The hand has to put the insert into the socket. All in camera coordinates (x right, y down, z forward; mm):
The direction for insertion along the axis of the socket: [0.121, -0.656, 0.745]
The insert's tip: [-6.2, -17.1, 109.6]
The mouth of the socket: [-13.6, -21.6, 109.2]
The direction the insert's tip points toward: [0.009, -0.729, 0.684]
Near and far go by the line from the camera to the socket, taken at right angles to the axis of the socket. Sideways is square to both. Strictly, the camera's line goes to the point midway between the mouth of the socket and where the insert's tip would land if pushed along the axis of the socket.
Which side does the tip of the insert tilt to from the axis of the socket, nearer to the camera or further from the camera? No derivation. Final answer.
Nearer
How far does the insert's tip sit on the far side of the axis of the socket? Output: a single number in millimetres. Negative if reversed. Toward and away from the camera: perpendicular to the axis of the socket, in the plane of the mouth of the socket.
1
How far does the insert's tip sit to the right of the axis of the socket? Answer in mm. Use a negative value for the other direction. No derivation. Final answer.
9
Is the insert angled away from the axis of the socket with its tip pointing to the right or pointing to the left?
Left
